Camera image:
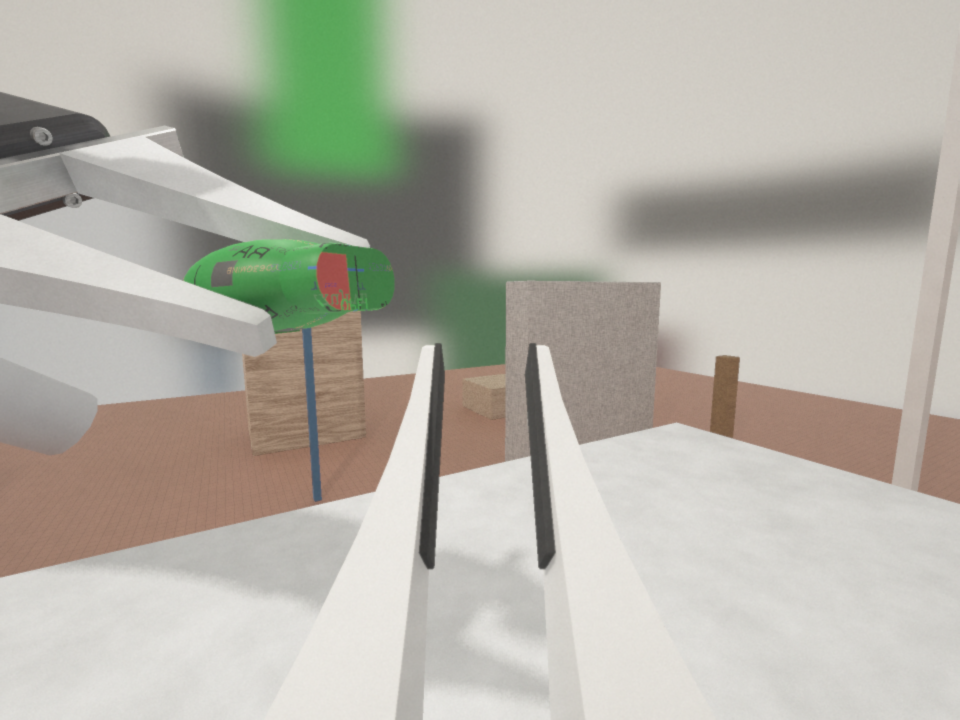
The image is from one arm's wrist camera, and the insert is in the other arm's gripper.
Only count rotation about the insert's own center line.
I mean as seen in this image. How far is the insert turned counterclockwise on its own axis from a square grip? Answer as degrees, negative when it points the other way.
-27
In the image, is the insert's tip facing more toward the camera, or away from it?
toward
